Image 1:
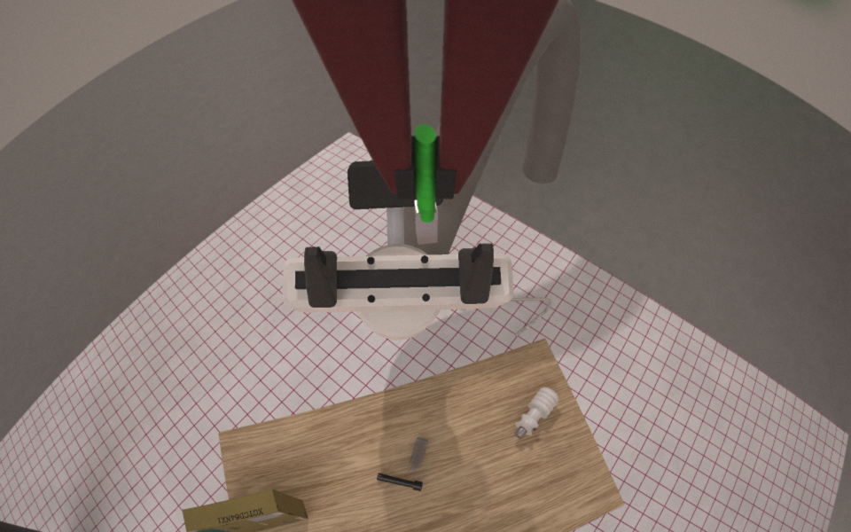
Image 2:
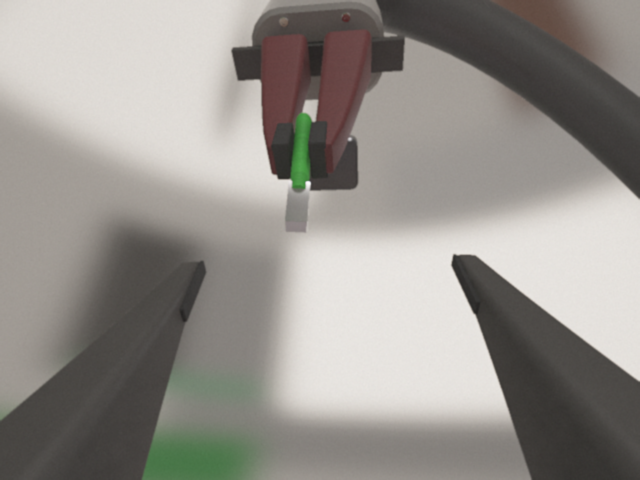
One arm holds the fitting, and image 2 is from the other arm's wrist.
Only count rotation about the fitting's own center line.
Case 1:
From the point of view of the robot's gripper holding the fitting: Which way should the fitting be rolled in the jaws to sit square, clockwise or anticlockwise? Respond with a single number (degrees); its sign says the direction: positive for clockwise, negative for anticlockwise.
8
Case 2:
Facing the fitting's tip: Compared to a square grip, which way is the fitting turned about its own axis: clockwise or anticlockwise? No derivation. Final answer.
Clockwise
